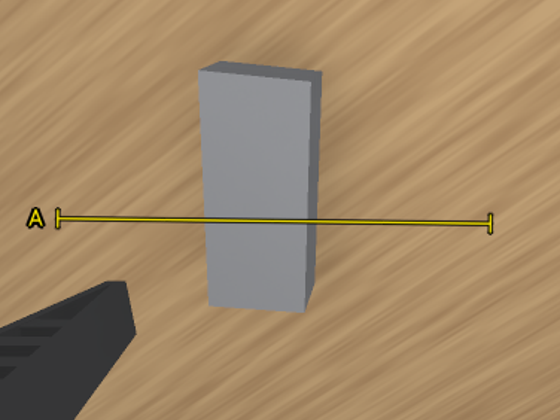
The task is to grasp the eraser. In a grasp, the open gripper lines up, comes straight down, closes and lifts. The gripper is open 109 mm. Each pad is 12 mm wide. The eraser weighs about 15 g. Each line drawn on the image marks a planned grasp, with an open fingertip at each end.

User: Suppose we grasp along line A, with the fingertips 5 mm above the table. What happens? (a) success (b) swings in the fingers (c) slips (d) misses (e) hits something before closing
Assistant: a
